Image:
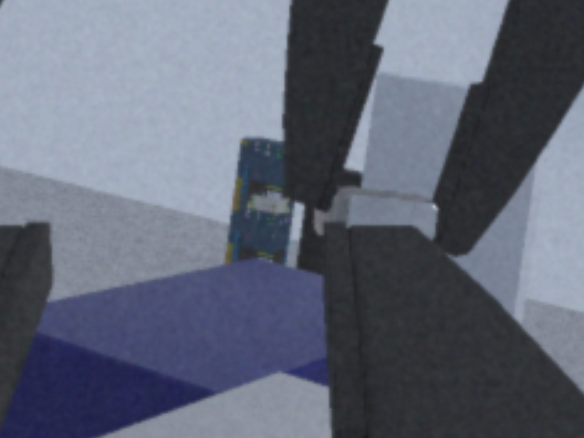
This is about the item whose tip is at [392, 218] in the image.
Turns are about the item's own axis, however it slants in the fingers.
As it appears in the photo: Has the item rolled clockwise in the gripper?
no
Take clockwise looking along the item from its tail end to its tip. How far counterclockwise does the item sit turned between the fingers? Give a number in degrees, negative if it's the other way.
-12
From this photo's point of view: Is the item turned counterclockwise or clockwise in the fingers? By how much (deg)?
counterclockwise, 12°
